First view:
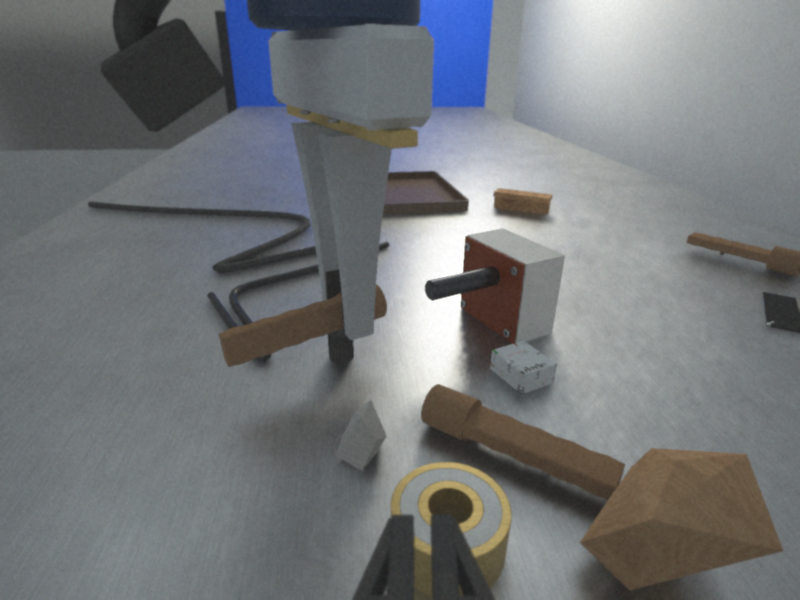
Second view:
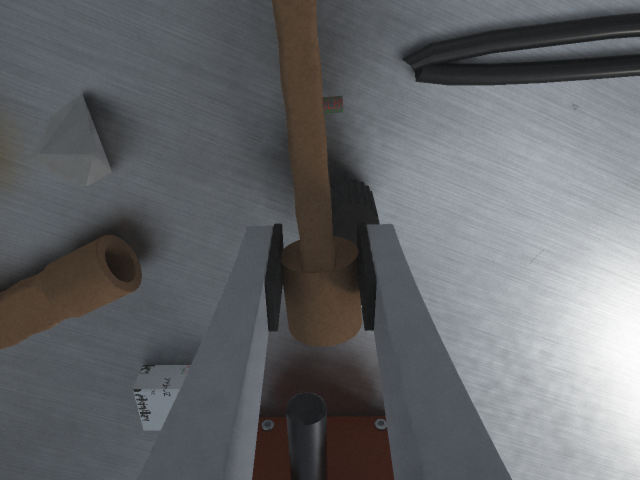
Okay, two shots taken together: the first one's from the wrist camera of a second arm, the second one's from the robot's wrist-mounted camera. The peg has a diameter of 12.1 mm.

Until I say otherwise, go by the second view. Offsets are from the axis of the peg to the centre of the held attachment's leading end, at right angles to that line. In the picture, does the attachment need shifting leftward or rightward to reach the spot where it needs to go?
It needs shifting leftward.
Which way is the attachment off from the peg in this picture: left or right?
right
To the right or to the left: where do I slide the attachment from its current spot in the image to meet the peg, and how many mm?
To the left, 5.7 mm
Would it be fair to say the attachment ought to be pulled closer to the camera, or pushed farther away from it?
pulled
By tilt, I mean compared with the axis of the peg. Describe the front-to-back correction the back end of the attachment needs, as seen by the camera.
Leaning toward the camera
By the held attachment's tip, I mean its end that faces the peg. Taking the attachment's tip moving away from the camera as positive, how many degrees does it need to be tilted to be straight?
3°
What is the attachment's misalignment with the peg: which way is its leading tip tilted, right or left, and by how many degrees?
Right, 4 degrees
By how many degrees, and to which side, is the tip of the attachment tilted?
4° to the right
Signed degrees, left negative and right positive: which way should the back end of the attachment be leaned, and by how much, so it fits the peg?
+4°
